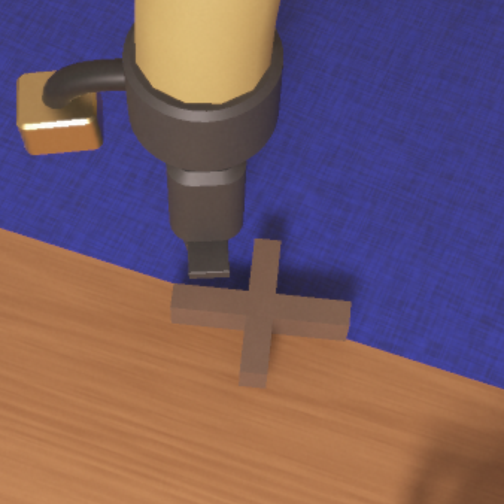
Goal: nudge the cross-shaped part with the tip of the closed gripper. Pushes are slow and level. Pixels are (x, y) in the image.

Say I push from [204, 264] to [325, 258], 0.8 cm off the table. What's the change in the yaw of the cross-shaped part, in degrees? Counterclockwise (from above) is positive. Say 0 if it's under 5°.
-46

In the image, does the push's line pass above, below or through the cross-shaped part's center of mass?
Above it

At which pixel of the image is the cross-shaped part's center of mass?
[260, 312]
